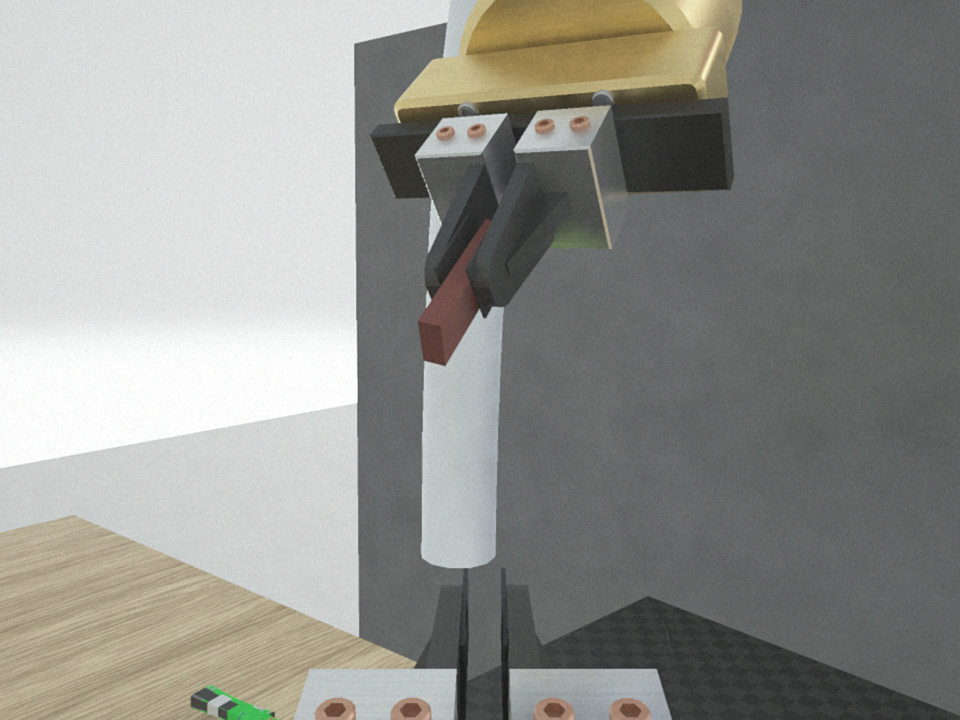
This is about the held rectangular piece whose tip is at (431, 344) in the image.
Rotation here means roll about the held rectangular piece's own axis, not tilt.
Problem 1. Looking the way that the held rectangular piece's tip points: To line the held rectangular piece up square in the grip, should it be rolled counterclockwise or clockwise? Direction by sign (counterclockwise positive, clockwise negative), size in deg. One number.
-13
